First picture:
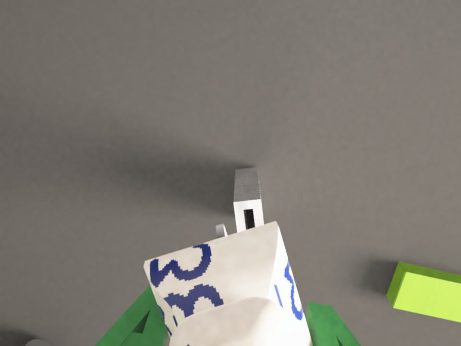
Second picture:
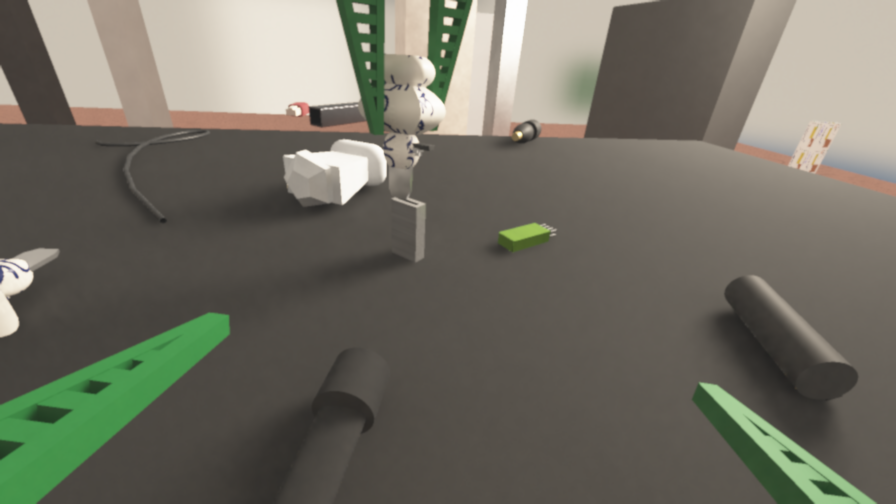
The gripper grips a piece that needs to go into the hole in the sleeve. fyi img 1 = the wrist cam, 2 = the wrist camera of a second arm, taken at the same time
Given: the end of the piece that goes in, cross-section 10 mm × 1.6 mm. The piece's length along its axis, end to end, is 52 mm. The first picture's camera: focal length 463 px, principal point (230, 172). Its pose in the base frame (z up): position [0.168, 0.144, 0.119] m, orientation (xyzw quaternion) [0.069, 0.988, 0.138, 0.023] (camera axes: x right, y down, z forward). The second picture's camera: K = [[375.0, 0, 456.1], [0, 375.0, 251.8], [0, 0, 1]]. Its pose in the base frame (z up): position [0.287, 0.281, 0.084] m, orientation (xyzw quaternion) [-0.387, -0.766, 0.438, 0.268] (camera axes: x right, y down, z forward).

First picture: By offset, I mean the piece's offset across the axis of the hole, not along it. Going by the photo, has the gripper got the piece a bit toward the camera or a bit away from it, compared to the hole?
A bit away from the camera, 1 mm.

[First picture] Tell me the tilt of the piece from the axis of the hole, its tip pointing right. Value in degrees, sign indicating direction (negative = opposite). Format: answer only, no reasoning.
-5

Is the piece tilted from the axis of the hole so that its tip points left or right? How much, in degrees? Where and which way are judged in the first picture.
5 degrees left

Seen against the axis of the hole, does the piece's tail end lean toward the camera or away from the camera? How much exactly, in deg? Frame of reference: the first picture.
3 degrees toward

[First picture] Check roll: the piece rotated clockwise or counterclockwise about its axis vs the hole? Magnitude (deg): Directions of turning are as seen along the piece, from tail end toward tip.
9 degrees counterclockwise

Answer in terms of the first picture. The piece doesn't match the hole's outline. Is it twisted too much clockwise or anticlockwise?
anticlockwise

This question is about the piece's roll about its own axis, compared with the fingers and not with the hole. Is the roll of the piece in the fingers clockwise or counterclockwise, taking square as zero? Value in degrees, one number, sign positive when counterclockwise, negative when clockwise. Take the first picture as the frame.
25

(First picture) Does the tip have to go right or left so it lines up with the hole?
Right

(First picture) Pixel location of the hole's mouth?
(250, 231)

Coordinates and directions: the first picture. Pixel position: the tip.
(225, 240)

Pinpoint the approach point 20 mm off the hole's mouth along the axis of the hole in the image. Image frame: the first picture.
(252, 277)

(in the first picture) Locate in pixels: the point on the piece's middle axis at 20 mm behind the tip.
(232, 283)

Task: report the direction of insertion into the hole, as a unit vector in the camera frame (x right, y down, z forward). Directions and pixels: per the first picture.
[0.03, -0.28, 0.96]

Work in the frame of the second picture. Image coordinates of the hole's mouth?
(408, 201)

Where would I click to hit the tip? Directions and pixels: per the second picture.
(399, 198)

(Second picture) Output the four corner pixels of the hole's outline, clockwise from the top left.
(397, 198), (400, 197), (419, 203), (416, 205)

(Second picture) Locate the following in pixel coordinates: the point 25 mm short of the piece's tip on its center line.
(401, 134)

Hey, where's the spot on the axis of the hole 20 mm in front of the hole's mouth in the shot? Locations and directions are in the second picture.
(408, 153)

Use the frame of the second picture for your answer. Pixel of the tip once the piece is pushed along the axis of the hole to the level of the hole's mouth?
(399, 204)

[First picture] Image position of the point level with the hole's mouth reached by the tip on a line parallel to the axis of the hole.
(226, 235)
